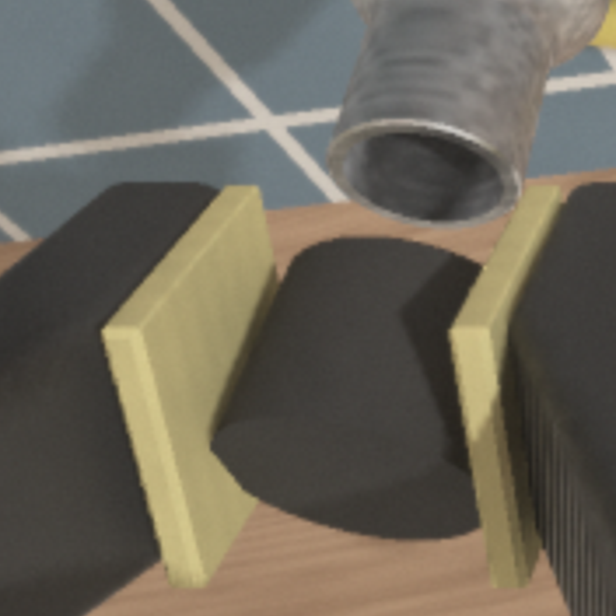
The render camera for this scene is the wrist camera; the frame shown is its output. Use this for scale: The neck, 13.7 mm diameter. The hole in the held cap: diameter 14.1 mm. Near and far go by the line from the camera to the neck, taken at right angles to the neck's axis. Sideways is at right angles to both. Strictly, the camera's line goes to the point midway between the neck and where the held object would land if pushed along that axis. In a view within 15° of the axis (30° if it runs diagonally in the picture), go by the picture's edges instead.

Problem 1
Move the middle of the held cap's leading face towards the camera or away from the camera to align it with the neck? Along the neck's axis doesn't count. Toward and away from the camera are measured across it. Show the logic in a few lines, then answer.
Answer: Leading end at [419, 304], neck at [424, 178]
Gap along the axis ≈ 7.0 mm
Pushed straight on, it lands at [440, 222]
Its miss has a component of 38.9 px away from the camera
Scale that way ≈ 7.36 px/mm
Offset = 38.9 / 7.36 = 5.3 mm
=> Towards
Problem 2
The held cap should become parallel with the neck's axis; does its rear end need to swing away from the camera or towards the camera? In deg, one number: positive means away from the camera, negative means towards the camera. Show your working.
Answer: Leading end at [419, 304]
10 mm back along its center line: [371, 431]
If it were straight, that would be at [386, 431]
The difference has a component of 2.5 px away from the camera
At about 6.45 px/mm, that's 2.5 / 6.45 = 0.4 mm
Its rear end leans asin(0.4 / 10) = 2° that way, so its leading end points towards the camera
=> -2
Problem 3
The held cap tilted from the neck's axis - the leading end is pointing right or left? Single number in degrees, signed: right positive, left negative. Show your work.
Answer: Leading end at [419, 304]
10 mm back along its center line: [371, 431]
If it were straight, that would be at [386, 431]
The difference has a component of 14.2 px left
At about 15.4 px/mm, that's 14.2 / 15.4 = 0.9 mm
Its rear end leans asin(0.9 / 10) = 5° that way, so its leading end points right
=> 5
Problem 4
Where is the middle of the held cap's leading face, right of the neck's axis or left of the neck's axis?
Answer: Right
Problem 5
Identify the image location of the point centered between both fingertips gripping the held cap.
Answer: [415, 304]
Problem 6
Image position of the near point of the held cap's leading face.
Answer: [435, 244]
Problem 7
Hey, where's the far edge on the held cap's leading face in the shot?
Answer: [404, 358]
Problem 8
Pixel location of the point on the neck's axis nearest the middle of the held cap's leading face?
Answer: [401, 262]
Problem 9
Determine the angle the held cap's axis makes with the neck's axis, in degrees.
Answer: 6
